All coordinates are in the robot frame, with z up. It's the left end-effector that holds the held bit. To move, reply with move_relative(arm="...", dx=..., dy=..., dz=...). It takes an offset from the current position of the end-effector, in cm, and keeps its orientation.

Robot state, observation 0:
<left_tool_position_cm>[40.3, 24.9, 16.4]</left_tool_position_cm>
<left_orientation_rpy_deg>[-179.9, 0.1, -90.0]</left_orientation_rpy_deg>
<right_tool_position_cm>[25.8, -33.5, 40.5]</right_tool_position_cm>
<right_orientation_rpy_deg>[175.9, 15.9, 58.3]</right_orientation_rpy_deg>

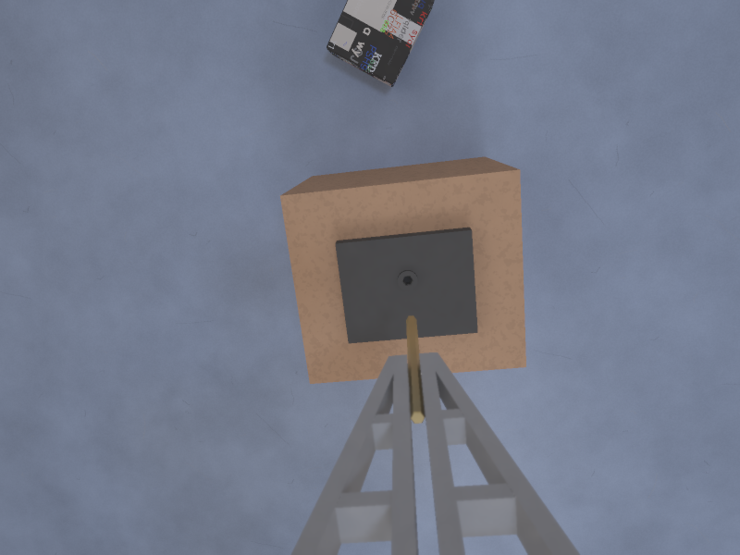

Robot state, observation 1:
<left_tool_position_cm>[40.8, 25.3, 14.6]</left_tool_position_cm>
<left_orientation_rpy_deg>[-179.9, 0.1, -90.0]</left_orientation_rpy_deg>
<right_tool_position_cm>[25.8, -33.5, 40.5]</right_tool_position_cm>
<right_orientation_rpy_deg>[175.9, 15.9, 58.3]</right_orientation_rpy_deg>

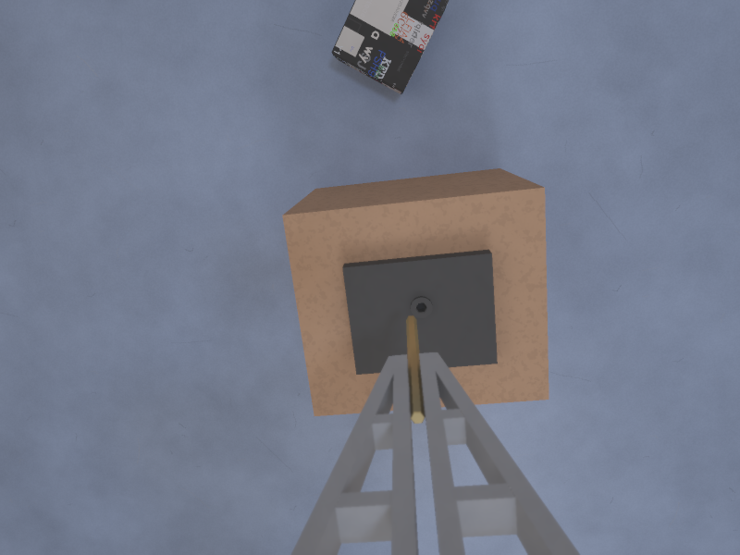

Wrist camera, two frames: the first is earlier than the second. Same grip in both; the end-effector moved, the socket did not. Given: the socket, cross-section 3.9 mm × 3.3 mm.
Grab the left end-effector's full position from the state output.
[40.8, 25.3, 14.6]

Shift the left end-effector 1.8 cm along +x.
move_relative(arm="left", dx=1.8, dy=0.0, dz=0.0)
